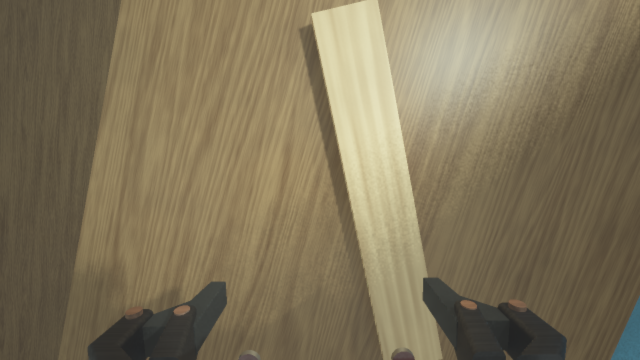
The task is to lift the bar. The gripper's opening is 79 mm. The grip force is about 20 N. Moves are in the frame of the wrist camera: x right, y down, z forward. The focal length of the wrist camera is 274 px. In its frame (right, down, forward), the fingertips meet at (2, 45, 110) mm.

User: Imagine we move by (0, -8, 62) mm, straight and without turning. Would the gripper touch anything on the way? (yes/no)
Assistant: yes

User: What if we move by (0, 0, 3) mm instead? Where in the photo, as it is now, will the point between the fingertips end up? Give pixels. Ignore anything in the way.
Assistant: (324, 287)

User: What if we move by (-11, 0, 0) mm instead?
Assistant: (295, 291)

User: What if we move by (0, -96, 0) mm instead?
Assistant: (324, 52)
